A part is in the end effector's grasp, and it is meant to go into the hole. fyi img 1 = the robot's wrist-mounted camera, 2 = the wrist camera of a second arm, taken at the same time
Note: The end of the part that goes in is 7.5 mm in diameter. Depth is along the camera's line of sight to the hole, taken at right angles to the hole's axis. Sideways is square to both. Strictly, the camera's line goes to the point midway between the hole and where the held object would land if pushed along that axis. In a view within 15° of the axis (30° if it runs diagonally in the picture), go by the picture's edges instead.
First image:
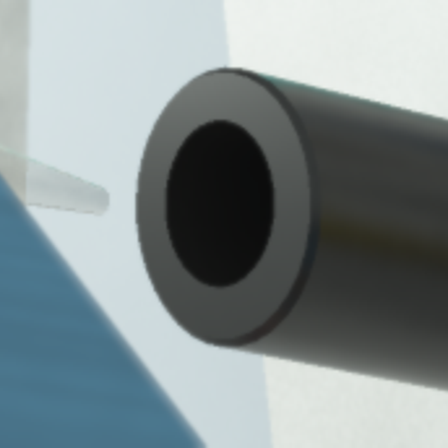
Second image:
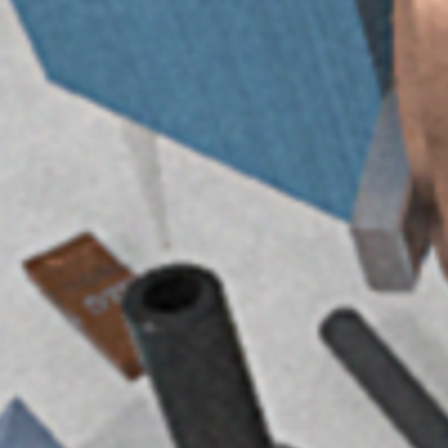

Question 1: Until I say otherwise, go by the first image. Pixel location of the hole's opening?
(218, 202)

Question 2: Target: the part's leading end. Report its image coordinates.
(99, 200)

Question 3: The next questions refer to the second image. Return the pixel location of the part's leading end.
(164, 250)

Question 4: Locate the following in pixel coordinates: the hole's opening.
(171, 294)

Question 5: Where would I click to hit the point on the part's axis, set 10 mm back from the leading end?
(150, 187)

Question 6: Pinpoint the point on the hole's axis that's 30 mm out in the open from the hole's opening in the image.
(111, 120)

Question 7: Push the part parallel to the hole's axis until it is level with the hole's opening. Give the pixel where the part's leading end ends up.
(180, 295)

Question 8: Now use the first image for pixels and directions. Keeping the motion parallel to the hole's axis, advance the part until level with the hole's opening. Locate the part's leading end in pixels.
(222, 227)

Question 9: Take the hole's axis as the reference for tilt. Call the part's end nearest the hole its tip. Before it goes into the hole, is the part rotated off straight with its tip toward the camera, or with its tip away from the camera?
It's rotated with its tip away from the camera.

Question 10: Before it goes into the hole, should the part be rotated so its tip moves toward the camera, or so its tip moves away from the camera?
It should be rotated so its tip moves toward the camera.

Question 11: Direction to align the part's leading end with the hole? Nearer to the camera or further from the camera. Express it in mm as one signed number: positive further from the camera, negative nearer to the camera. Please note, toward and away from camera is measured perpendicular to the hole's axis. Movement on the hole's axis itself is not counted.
0.5

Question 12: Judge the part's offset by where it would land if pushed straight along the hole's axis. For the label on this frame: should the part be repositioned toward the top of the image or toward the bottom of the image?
Top

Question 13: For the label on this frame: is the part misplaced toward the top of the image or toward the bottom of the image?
Bottom
